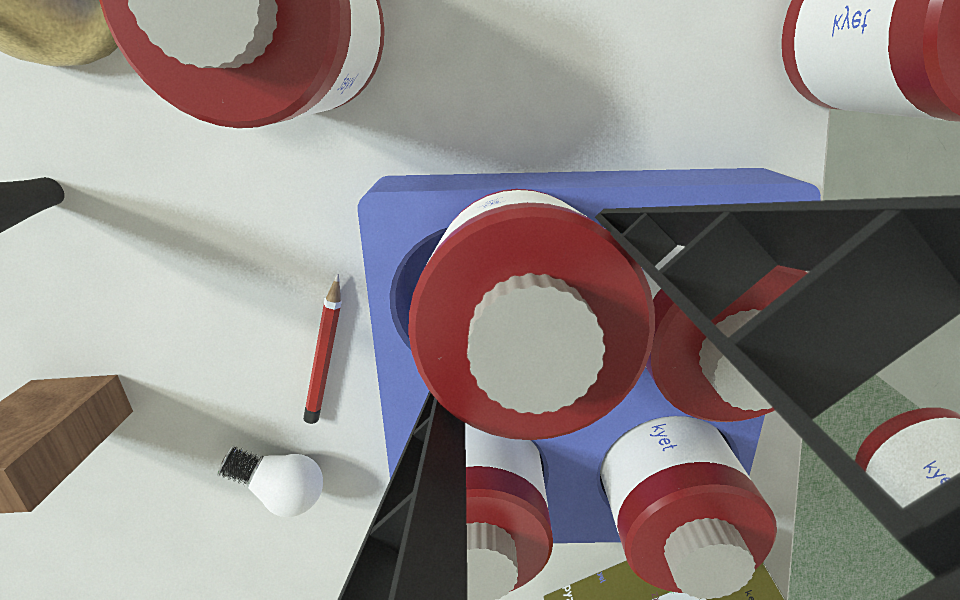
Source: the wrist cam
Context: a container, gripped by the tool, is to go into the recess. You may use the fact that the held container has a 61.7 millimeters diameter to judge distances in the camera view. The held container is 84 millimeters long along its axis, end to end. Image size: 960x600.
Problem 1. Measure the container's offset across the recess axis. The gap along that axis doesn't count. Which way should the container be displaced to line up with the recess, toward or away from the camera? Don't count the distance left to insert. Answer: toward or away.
away

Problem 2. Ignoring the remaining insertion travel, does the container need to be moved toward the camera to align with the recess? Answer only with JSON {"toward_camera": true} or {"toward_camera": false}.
{"toward_camera": false}

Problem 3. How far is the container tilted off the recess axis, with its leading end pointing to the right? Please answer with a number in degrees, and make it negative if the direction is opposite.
1

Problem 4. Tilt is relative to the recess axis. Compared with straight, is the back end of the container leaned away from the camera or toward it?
Toward the camera

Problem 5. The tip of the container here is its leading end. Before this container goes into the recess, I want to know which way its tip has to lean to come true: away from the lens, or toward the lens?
Toward the lens

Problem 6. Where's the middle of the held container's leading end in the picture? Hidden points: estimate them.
(516, 270)

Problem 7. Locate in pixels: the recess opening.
(473, 305)

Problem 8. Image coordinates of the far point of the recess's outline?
(479, 371)

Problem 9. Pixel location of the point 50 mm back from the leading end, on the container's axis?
(525, 307)

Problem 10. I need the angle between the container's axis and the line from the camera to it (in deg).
13°

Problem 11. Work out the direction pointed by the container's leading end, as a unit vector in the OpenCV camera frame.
[0.02, -0.27, 0.96]

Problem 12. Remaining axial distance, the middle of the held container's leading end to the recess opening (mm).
5 mm

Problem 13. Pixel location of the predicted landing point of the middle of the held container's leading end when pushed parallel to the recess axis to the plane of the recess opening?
(515, 265)

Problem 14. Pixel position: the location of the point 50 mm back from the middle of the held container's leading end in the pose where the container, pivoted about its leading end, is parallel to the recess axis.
(528, 330)
